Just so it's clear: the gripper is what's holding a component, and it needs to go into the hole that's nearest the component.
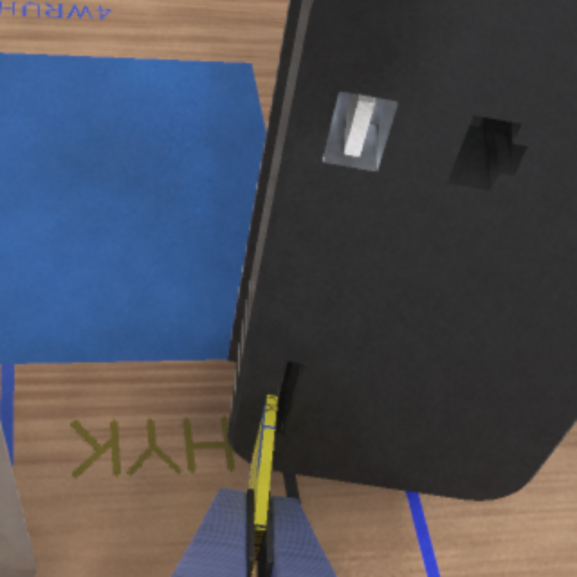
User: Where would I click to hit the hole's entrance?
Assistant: (284, 401)
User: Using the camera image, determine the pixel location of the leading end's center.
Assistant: (263, 431)
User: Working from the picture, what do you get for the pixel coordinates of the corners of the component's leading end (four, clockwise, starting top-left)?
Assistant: (267, 394), (277, 395), (260, 465), (250, 463)
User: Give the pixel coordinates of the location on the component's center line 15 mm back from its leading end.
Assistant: (257, 489)
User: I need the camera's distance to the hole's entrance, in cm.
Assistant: 18.1 cm
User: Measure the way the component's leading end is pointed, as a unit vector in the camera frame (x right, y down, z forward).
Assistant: [0.09, -0.79, 0.60]
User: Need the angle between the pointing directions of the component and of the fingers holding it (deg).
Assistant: 32
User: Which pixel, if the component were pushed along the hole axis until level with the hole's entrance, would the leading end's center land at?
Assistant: (264, 424)
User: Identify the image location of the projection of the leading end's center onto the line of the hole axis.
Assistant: (283, 409)
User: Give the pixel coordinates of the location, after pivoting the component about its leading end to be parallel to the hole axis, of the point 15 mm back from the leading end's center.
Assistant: (257, 492)
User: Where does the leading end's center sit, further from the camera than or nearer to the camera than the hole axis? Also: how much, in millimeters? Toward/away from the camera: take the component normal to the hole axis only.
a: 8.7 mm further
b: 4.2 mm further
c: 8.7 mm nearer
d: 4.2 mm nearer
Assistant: a
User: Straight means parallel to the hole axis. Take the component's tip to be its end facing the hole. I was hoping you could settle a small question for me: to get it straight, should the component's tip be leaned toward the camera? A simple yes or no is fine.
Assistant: Yes
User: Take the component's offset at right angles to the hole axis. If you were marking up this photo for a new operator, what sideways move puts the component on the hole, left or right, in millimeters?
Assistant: Right, 3.7 mm
